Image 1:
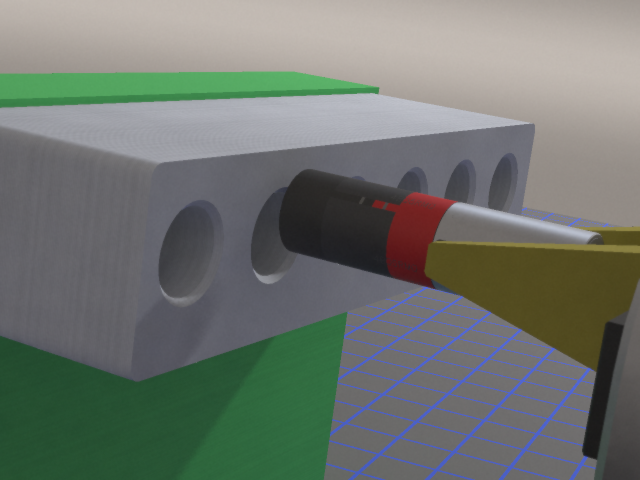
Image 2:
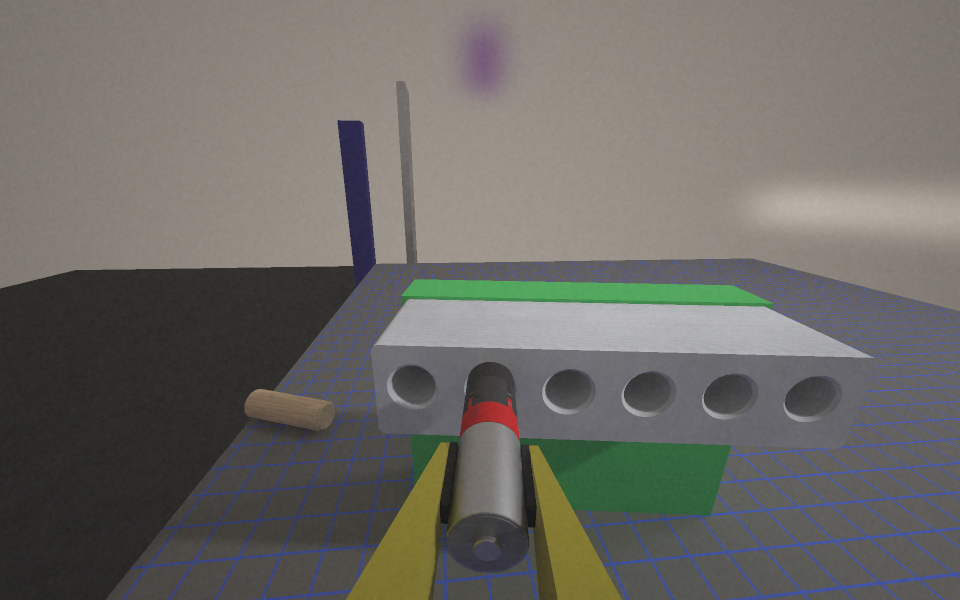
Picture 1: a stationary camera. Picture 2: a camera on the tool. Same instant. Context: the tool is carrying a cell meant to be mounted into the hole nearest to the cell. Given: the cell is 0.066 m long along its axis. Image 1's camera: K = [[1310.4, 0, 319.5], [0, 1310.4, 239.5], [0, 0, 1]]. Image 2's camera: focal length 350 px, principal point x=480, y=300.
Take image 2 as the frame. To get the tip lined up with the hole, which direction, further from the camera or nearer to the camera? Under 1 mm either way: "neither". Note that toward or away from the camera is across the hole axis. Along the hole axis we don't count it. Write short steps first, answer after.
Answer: Image 2: tip at x=490, y=382, hole at x=490, y=389
Image 1: tip at x=300, y=210, hole at x=278, y=235
Let g be the gap along the axis, d the offset away from image 2's camera, and s the offset to the right in image 2
s ≈ 0.1 mm
In image 2 it looks -3.0 mm out along the axis: 0.55 g + 0.84 d = -3.0
In image 1 it looks 3.2 mm out along the axis: 0.87 g + 0.12 d + 0.48 s = 3.2
Solving: g = 4.5 mm, d = -6.5 mm
So: further
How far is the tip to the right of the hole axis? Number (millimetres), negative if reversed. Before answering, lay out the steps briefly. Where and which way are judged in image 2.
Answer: Tip at x=490, y=382, hole at x=490, y=389
Gap along the axis ≈ 4.6 mm
Pushed straight in, it lands at x=490, y=375
Its miss has a component of 0.3 px to the right
Scale that way ≈ 2.45 px/mm
Offset = 0.3 / 2.45 = 0.1 mm
So: 0.1
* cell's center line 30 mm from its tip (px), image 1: x=425, y=240
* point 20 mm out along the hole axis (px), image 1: x=358, y=255
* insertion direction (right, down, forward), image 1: [-0.86, -0.22, 0.47]
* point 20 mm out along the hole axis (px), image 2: x=489, y=421
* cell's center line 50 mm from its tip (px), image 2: x=488, y=487
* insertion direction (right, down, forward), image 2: [0.04, -0.32, 0.95]
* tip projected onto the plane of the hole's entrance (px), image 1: x=282, y=205
